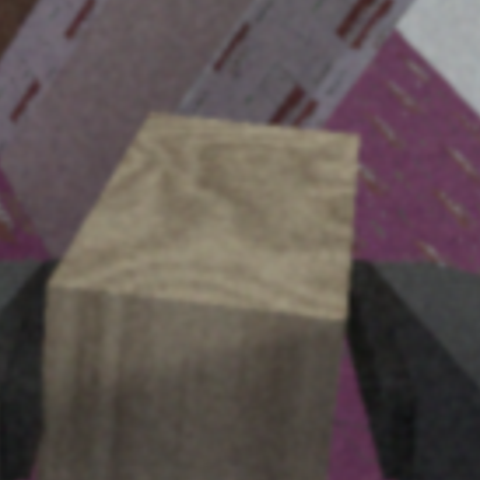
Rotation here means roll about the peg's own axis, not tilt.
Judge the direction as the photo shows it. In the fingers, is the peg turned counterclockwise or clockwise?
clockwise

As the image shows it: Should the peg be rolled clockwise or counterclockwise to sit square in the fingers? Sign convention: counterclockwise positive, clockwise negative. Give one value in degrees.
4.8

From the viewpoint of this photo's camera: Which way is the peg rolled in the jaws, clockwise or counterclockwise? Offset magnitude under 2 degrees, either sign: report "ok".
clockwise

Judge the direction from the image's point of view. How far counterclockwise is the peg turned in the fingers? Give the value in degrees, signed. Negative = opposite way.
-4.8
